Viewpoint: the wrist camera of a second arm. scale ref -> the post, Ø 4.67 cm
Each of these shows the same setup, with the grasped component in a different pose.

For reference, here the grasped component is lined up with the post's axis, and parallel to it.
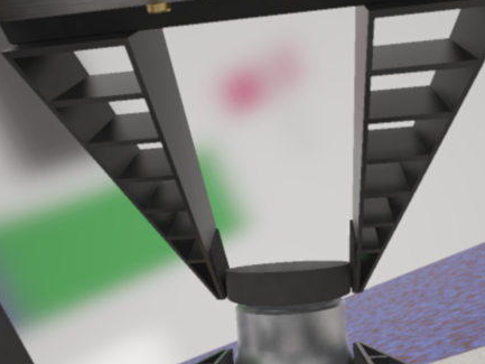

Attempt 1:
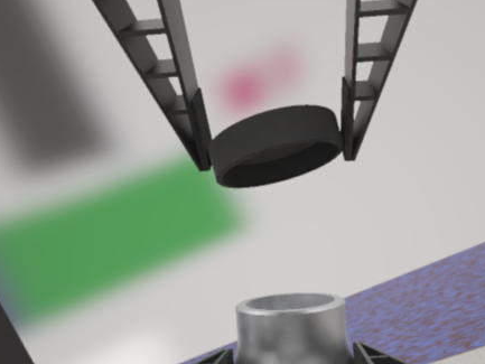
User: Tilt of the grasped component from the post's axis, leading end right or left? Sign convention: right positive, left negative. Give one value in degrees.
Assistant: 11
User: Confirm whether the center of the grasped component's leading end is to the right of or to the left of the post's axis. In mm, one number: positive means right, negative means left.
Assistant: -0.4
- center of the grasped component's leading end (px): (280, 167)

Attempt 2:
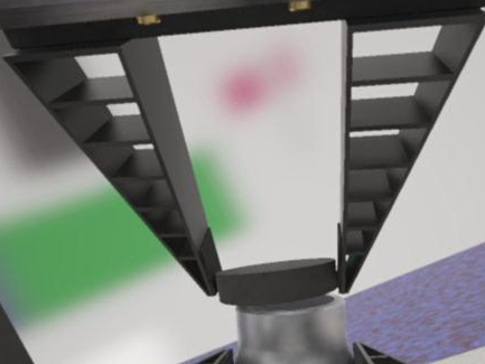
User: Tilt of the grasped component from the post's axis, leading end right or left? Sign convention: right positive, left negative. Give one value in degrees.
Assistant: 3
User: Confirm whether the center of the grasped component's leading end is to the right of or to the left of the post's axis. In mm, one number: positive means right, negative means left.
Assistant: -4.4
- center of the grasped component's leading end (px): (279, 292)

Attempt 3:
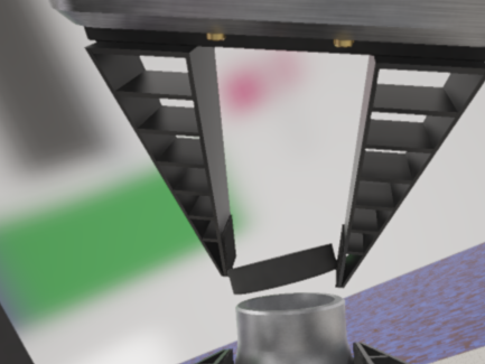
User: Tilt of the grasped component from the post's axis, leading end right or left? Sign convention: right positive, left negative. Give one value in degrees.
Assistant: 11
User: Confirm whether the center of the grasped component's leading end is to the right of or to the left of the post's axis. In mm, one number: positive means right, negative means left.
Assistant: -1.2
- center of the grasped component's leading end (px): (285, 280)
